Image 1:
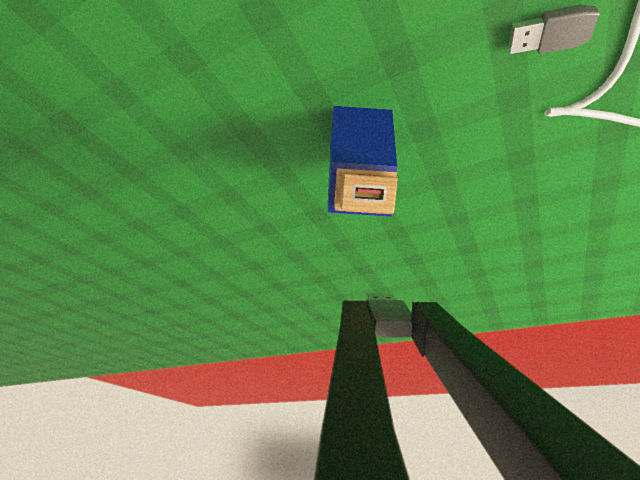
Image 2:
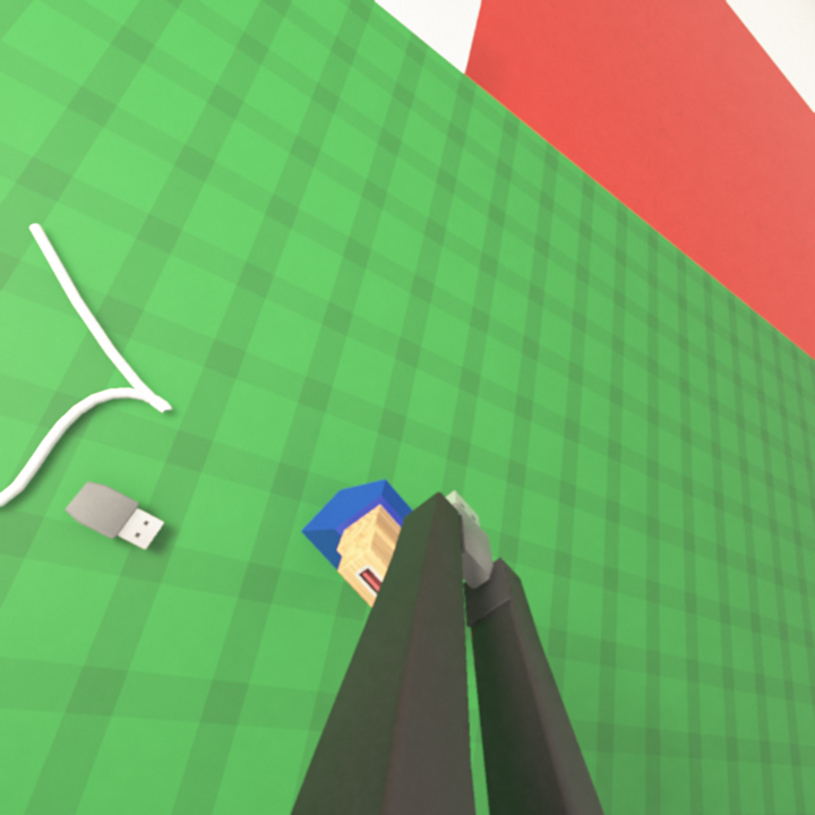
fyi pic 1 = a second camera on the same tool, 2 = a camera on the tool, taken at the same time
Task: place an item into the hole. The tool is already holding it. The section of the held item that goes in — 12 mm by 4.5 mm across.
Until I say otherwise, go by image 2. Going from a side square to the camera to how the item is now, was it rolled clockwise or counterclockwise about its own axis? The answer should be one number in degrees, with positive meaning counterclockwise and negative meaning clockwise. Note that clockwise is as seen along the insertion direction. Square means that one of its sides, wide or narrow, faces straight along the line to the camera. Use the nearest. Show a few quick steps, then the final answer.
Across its tip, its midline runs from [456, 511] to [466, 503]
Square to the camera, that would run from [454, 507] to [468, 506]
So it's rolled about 35° counterclockwise
Answer: +35
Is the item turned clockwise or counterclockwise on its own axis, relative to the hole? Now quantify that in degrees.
Counterclockwise, 3°
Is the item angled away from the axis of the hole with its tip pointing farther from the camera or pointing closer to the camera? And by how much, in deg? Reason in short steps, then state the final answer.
Tip at [461, 507]
30 mm back along its center line: [466, 561]
If it were straight, that would be at [466, 561]
The difference has a component of 0.0 px farther from the camera
At about 3.37 px/mm, that's 0.0 / 3.37 = 0.0 mm
Its back end leans asin(0.0 / 30) = 0° that way
Answer: 0°
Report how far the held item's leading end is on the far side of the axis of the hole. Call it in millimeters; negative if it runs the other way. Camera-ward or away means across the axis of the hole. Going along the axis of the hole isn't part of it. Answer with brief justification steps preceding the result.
Tip at [461, 507], hole at [374, 582]
Gap along the axis ≈ 5.7 mm
Pushed straight in, it lands at [460, 499]
Its miss has a component of 92.2 px closer to the camera
Scale that way ≈ 2.58 px/mm
Offset = 92.2 / 2.58 = 35.7 mm
Answer: -35.7
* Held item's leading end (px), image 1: [379, 298]
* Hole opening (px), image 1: [369, 193]
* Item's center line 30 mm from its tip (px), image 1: [392, 326]
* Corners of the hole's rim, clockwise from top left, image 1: [355, 187], [384, 188], [383, 200], [354, 198]
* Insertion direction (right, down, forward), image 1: [0.00, -0.19, 0.98]
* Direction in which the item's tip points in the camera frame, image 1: [0.00, -0.19, 0.98]
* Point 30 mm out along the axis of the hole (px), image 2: [360, 646]
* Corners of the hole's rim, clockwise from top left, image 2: [357, 574], [368, 567], [390, 591], [380, 598]
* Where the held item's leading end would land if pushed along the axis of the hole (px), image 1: [377, 293]
